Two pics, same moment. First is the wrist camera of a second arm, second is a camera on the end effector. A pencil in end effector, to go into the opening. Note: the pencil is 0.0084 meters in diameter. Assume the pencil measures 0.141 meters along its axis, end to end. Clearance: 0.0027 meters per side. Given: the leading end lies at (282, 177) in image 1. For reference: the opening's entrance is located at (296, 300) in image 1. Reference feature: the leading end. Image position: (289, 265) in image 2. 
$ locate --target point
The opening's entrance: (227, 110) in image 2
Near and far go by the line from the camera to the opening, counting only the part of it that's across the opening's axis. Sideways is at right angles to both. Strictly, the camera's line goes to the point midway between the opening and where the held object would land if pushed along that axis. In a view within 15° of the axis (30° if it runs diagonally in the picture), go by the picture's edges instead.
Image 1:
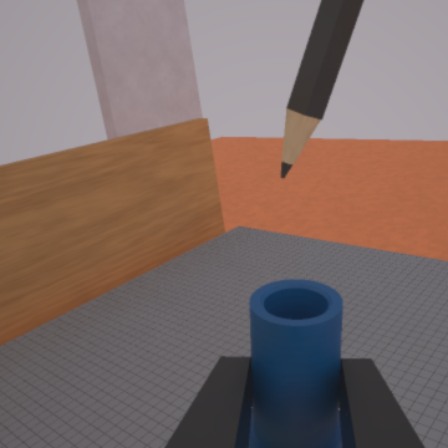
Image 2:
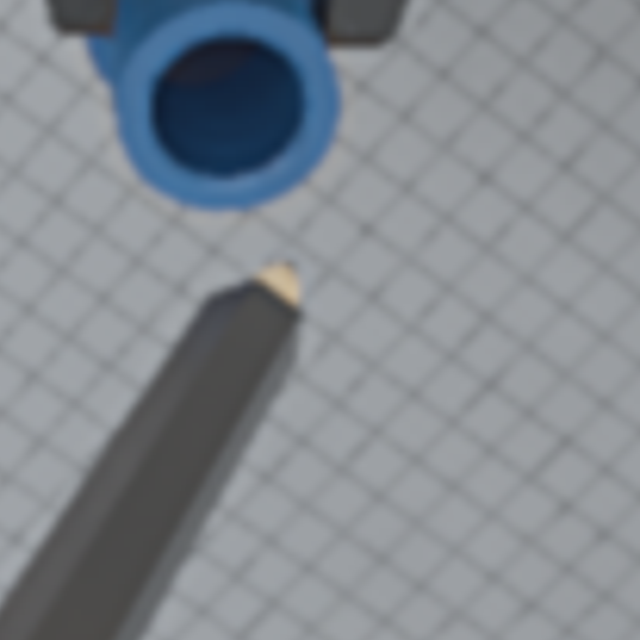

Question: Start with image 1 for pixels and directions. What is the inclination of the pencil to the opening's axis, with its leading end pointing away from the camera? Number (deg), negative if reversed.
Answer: -1

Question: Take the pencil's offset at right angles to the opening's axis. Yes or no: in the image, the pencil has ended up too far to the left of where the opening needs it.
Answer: Yes

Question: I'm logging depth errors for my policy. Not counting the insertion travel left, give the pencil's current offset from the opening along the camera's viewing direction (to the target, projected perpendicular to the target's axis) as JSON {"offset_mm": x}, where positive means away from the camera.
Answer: {"offset_mm": 5.2}

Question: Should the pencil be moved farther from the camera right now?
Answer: No

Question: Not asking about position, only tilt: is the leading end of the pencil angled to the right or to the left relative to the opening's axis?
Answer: left

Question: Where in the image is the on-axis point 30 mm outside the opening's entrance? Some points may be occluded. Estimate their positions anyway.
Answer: (296, 162)

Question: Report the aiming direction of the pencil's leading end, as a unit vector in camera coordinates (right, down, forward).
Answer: [-0.31, 0.90, 0.30]

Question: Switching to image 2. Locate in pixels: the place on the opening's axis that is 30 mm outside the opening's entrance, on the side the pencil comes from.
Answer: (266, 222)

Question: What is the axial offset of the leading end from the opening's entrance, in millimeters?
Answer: 25.5

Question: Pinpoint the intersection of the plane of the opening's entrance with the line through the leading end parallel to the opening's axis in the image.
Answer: (254, 165)

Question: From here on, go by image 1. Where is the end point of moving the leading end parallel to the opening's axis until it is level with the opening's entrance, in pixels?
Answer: (282, 288)

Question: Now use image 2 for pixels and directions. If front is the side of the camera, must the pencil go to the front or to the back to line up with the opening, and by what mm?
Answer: To the front, 5.9 mm.

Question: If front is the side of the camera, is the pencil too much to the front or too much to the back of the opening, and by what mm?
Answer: Too much to the back, 5.9 mm.
